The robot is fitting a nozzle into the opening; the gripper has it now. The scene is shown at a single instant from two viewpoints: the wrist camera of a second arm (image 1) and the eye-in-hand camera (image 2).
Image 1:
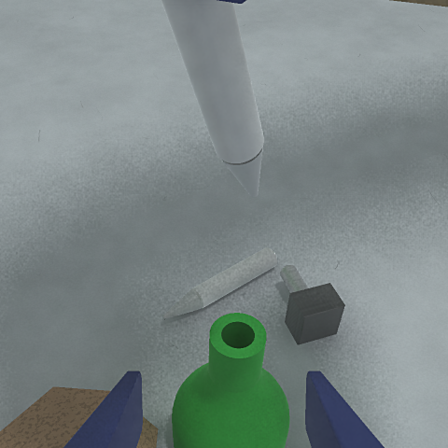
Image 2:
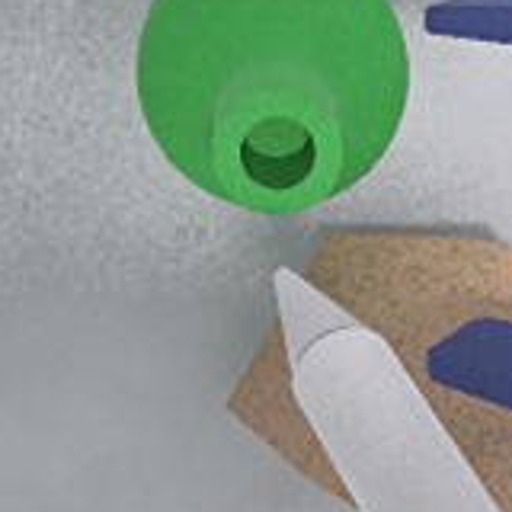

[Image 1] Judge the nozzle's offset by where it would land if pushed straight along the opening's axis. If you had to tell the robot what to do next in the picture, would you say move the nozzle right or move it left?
I'd say move it left.
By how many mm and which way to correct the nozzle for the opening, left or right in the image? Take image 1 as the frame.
0.7 mm left
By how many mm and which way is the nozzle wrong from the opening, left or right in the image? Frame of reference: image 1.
0.7 mm right
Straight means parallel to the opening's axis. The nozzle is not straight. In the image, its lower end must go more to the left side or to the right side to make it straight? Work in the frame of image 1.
left
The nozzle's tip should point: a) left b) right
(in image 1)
a
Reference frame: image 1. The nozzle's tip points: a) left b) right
b
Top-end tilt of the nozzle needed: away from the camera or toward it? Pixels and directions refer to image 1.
The top end needs tilting 19° away from the camera.
